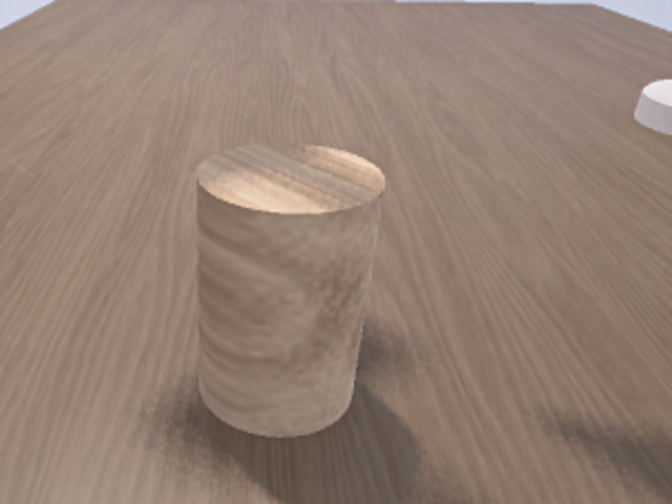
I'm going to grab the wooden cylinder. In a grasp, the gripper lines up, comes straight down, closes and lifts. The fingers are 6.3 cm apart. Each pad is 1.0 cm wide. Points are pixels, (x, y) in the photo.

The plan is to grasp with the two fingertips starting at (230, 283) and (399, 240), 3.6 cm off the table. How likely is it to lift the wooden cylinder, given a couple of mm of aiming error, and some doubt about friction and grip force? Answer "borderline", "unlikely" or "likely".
unlikely
